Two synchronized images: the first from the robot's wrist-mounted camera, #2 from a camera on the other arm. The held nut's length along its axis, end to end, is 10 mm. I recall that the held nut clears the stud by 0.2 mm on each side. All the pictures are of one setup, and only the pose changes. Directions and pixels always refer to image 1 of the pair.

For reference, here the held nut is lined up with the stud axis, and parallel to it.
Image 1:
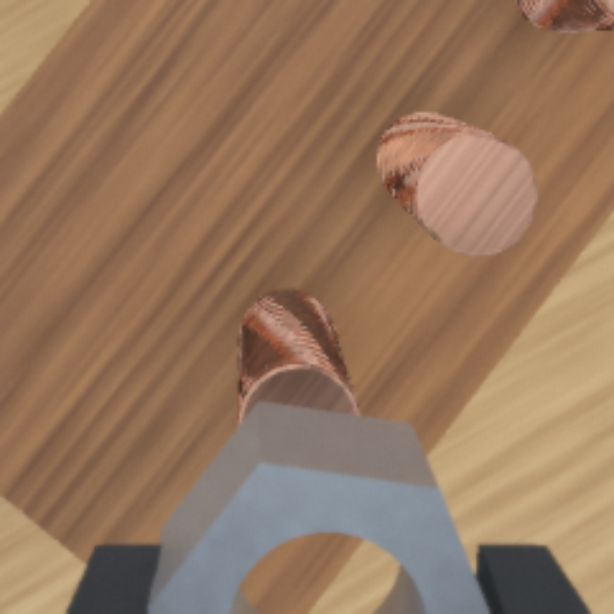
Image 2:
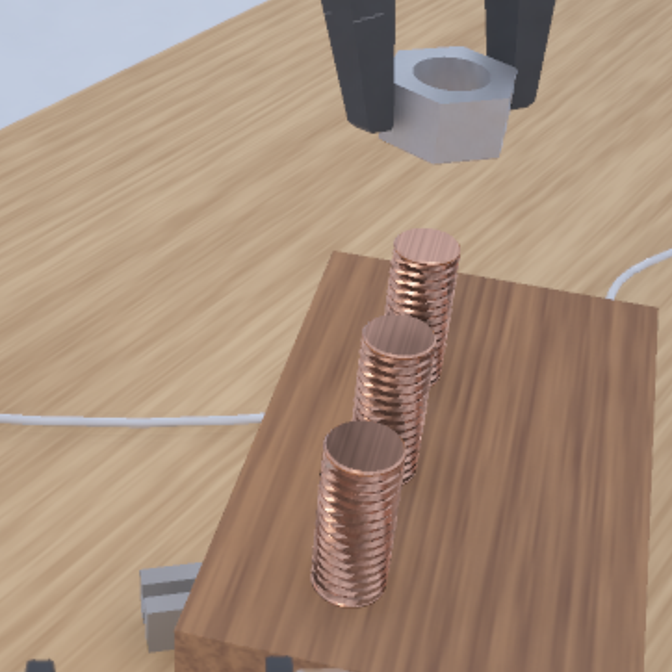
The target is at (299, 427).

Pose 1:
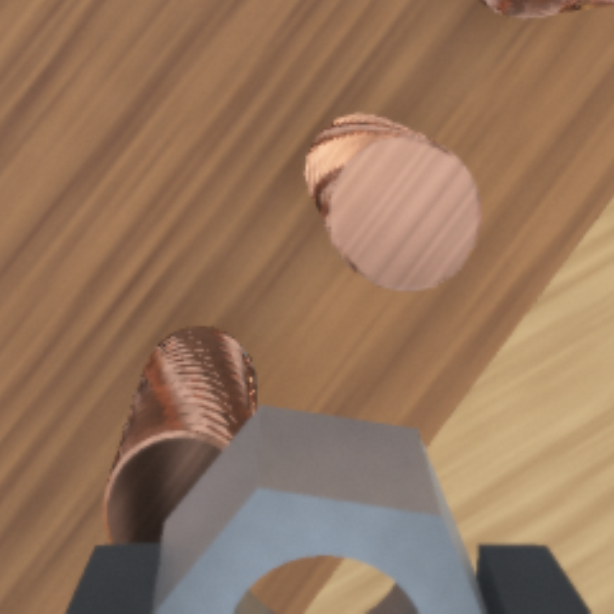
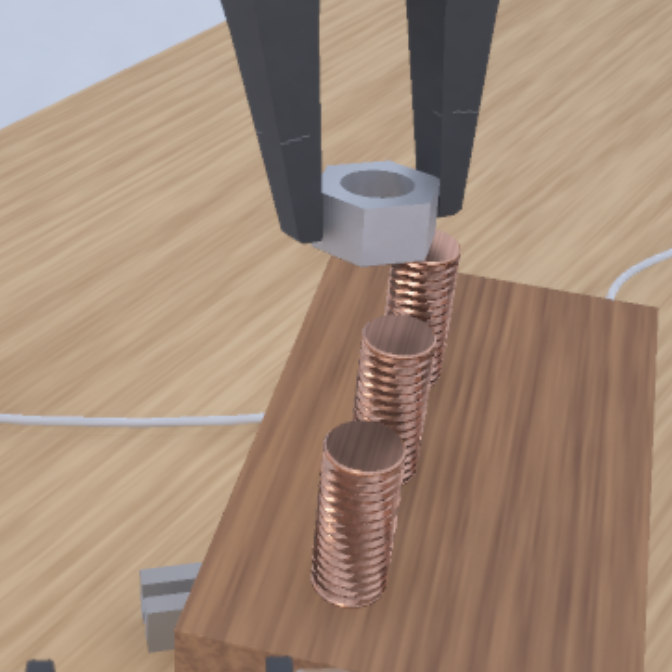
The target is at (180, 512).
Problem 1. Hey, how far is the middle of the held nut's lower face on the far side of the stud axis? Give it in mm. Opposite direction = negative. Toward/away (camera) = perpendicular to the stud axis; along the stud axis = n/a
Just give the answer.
1
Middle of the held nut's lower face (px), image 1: (318, 542)

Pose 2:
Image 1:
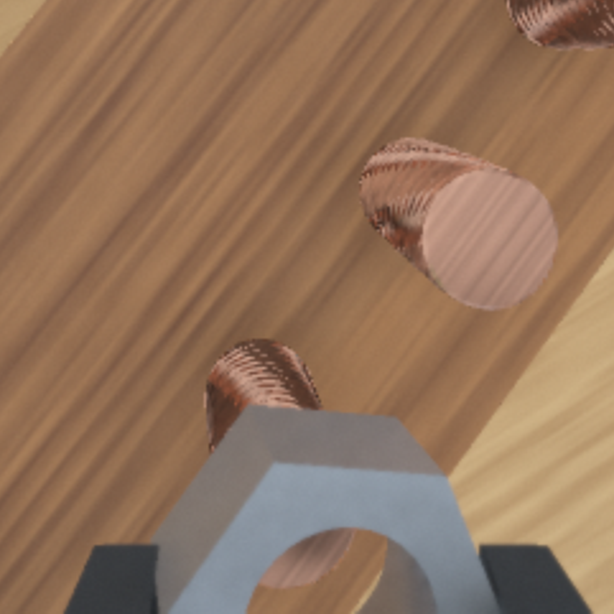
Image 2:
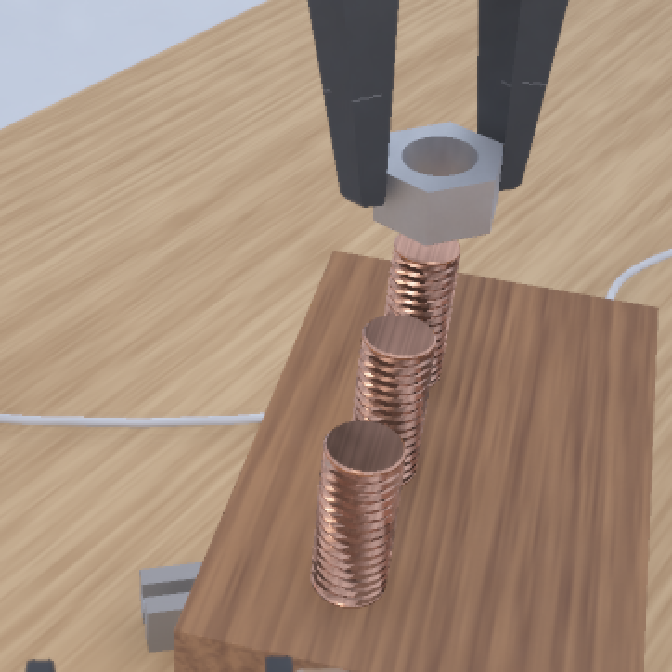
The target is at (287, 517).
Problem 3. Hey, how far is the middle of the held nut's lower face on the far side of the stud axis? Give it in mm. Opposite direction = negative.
-2
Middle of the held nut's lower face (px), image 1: (304, 546)
